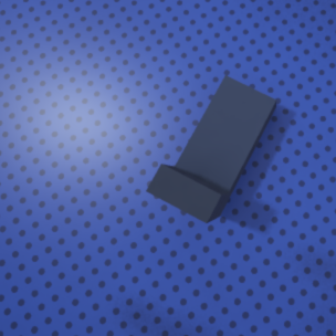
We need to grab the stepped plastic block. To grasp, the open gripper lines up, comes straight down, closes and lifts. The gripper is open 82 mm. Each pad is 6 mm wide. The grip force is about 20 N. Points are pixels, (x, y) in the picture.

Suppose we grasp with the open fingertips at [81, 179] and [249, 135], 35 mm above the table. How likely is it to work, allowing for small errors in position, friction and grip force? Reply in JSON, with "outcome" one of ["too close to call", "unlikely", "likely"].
{"outcome": "unlikely"}
